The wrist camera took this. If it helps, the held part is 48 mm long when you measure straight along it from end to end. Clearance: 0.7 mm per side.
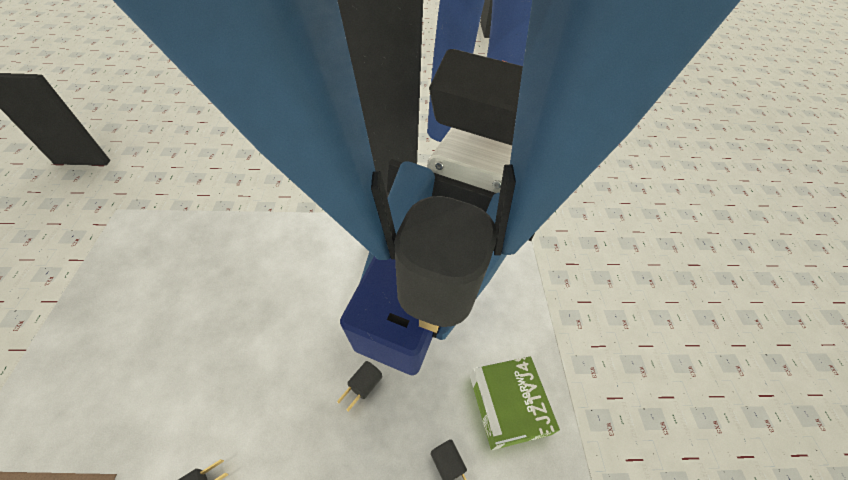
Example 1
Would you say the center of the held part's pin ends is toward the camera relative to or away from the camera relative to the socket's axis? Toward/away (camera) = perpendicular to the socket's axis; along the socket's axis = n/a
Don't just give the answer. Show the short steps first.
Tip at (434,311), socket at (405,304)
Gap along the axis ≈ 3.6 mm
Pushed straight in, it lands at (434,314)
Its miss has a component of 9.2 px toward the camera
Scale that way ≈ 2.69 px/mm
Offset = 9.2 / 2.69 = 3.4 mm
Answer: Toward
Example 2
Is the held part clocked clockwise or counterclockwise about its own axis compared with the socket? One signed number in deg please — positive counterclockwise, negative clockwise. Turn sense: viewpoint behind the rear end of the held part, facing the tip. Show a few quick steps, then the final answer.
Across its tip, its midline runs from (426,308) to (443,314)
Matched to the socket, that would run from (426,307) to (443,314)
So it's rolled about 1° counterclockwise
Answer: 1
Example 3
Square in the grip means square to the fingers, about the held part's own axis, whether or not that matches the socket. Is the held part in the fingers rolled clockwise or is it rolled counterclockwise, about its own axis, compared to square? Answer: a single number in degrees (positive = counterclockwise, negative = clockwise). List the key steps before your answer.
Across its tip, its midline runs from (426,308) to (443,314)
Square in the fingers, that would run from (425,311) to (443,311)
So it's rolled about 21° clockwise
Answer: -21
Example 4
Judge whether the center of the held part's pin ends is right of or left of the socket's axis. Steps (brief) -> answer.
Tip at (434,311), socket at (405,304)
Gap along the axis ≈ 3.6 mm
Pushed straight in, it lands at (434,314)
Its miss has a component of 29.2 px right
Scale that way ≈ 2.83 px/mm
Offset = 29.2 / 2.83 = 10.3 mm
Answer: Right
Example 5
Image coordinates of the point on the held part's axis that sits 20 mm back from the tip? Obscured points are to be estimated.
(438,285)
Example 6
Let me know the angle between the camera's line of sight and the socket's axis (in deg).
21°
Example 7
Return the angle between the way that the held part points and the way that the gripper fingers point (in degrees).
6°
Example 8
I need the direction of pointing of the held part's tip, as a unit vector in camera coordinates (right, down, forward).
[-0.04, 0.53, 0.85]
